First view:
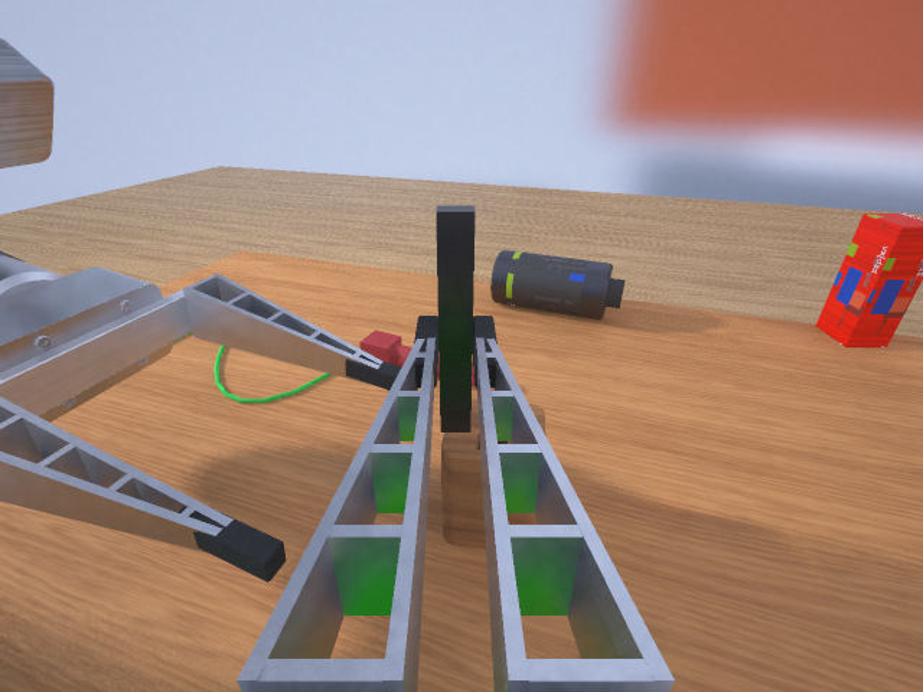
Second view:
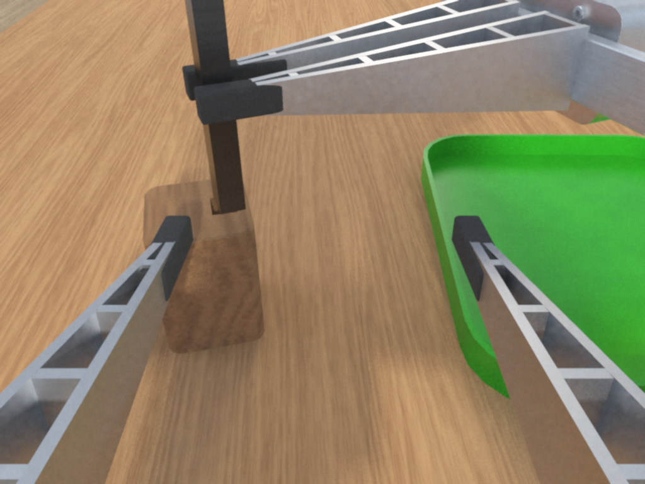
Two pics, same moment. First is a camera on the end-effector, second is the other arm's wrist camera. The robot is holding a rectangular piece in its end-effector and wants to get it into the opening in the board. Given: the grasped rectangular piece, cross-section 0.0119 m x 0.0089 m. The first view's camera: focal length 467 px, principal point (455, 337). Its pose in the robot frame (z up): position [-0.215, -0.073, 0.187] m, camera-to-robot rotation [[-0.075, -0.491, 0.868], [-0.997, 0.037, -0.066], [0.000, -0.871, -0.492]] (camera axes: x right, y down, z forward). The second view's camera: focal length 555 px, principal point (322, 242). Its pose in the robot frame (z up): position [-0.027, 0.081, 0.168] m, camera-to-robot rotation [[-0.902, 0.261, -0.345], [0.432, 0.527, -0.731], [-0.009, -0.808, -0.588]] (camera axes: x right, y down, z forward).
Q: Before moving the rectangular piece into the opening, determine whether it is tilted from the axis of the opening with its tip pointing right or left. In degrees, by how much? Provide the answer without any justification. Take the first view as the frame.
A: 0 degrees

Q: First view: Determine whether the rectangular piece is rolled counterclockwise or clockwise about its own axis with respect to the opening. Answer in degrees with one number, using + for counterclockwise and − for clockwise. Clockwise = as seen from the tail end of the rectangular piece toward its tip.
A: 8

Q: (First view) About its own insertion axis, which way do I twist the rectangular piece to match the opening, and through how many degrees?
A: Clockwise, through 8 degrees.

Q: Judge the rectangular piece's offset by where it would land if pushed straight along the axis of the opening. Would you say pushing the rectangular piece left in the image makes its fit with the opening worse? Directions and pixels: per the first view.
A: Yes

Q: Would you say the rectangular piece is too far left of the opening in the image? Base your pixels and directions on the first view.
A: Yes
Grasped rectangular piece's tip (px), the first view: (455, 424)
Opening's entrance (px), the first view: (492, 443)
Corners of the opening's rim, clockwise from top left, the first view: (478, 434), (507, 436), (506, 452), (476, 449)
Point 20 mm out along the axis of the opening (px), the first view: (494, 404)
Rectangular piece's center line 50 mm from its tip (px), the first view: (455, 313)
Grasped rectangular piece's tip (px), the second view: (229, 203)
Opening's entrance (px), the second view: (223, 204)
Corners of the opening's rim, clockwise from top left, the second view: (209, 198), (233, 195), (237, 211), (212, 215)
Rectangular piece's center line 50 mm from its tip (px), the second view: (211, 62)
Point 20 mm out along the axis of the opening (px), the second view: (216, 158)
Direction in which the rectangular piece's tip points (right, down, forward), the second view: [0.01, 0.81, 0.59]
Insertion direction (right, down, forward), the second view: [0.01, 0.81, 0.59]
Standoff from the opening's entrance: 9.5 mm
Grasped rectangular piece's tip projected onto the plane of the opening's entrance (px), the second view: (232, 225)
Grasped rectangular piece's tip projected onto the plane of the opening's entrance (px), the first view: (455, 442)
